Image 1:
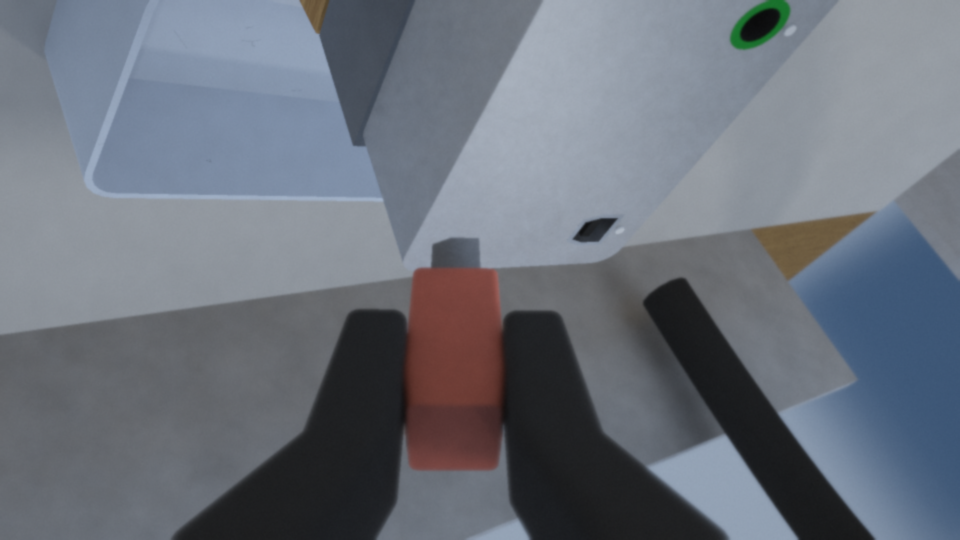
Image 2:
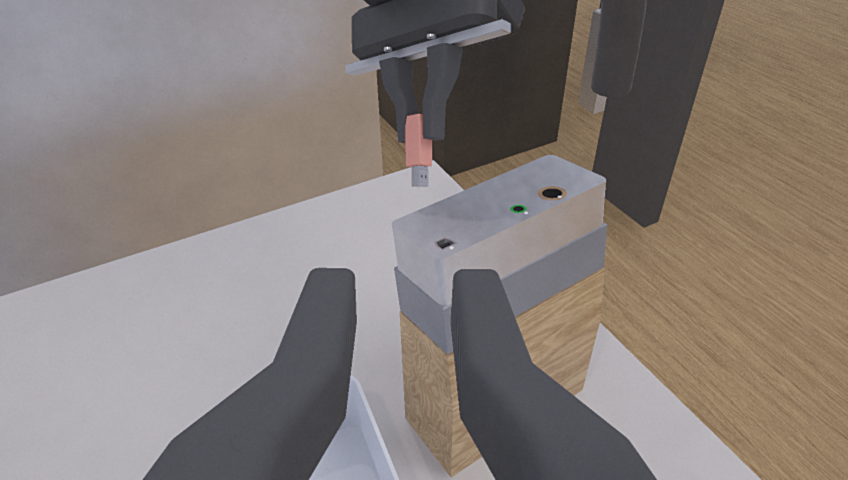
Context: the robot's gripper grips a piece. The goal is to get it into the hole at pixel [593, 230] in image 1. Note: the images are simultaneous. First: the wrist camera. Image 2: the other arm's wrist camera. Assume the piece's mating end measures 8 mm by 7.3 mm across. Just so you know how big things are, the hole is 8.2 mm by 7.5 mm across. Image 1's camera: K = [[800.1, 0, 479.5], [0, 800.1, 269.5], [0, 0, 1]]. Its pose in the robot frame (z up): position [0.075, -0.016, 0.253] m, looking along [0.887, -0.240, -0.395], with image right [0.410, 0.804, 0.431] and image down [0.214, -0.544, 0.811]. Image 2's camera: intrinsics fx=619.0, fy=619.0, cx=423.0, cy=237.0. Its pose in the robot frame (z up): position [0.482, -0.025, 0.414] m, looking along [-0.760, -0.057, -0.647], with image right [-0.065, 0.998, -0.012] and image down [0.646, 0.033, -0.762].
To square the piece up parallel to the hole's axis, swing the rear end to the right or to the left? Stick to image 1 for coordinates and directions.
right
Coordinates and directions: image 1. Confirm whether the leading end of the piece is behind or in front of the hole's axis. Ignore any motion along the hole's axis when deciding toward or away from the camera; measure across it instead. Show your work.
Image 1: tip at (455, 259), hole at (593, 230)
Image 2: tip at (419, 186), hole at (444, 243)
Let g be the gap along the axis, d the offset away from image 1's camera, and s the offset to the right in image 1
s ≈ -24.6 mm
In image 1 it looks -5.0 mm out along the axis: 0.89 g + 0.46 d + 0.04 s = -5.0
In image 2 it looks 34.6 mm out along the axis: 0.83 g - 0.53 d - 0.18 s = 34.6
Solving: g = 13.8 mm, d = -35.4 mm
Answer: in front
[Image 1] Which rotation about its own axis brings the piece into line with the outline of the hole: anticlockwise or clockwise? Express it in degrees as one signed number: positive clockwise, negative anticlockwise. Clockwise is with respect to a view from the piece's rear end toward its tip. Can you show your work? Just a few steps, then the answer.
Across its tip, its midline runs from (432, 259) to (478, 259)
Matched to the hole, that would run from (433, 253) to (477, 265)
So it's rolled about 17° anticlockwise
Answer: 17
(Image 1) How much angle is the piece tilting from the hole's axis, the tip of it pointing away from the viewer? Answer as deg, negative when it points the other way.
33
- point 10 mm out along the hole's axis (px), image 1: (612, 270)
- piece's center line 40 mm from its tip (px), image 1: (454, 428)
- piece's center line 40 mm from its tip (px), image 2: (418, 119)
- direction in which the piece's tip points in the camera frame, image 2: [0.01, 1.00, -0.01]
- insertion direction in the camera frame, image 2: [0.09, 0.83, 0.55]
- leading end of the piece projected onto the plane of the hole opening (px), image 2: (421, 206)
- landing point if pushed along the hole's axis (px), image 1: (431, 191)
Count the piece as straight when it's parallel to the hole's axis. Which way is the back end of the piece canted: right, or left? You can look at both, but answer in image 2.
It's canted right.
